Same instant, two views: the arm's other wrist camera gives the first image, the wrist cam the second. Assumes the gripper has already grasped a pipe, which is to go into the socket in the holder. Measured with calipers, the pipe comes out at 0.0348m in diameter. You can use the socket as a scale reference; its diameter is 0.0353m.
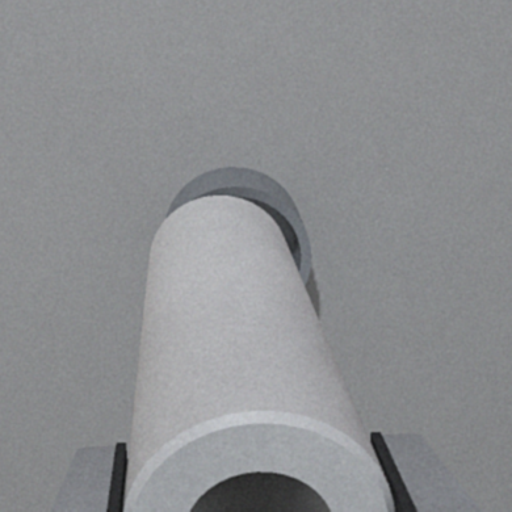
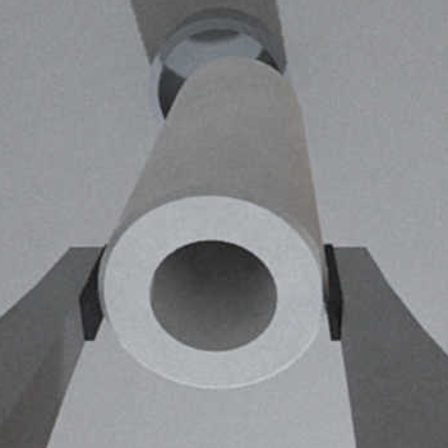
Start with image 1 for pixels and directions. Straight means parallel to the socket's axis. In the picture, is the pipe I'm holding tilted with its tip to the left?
Yes
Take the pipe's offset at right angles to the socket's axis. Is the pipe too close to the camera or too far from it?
Too close
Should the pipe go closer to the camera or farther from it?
Farther
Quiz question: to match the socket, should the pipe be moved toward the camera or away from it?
Away from it
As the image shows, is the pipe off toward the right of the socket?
No
